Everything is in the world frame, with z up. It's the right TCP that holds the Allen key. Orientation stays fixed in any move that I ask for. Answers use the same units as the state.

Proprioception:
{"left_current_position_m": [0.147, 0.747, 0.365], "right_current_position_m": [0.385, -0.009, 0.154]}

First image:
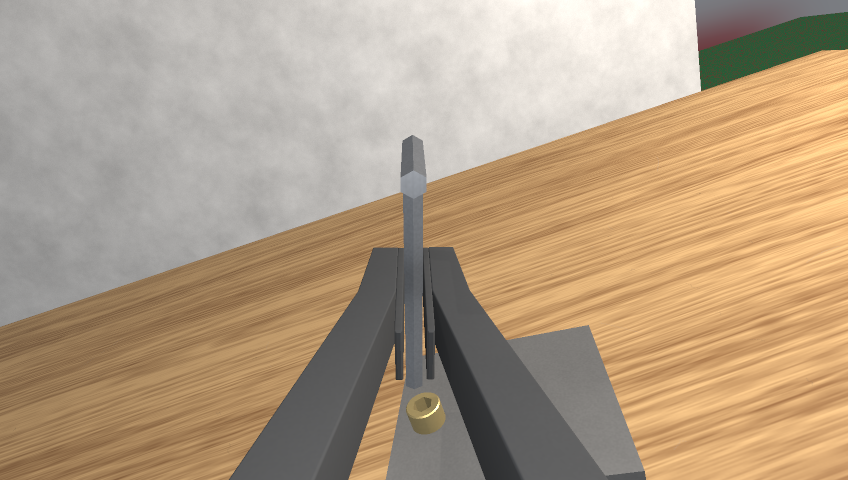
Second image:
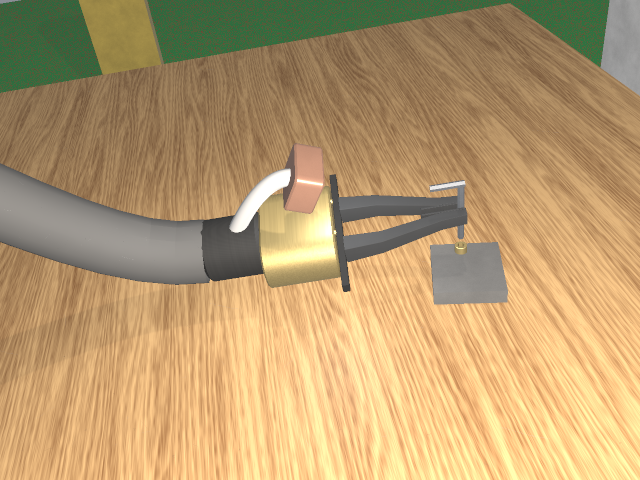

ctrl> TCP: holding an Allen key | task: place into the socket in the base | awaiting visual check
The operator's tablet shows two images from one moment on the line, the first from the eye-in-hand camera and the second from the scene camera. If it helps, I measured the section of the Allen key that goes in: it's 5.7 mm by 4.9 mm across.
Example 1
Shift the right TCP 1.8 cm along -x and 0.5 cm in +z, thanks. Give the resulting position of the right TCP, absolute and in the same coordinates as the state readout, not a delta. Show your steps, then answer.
Now at [0.385, -0.009, 0.154]
Move by [-0.018, 0.000, 0.005]
x: 0.385 - 0.018 = 0.367
y: -0.009 + 0.000 = -0.009
z: 0.154 + 0.005 = 0.159
Final answer: [0.367, -0.009, 0.159]
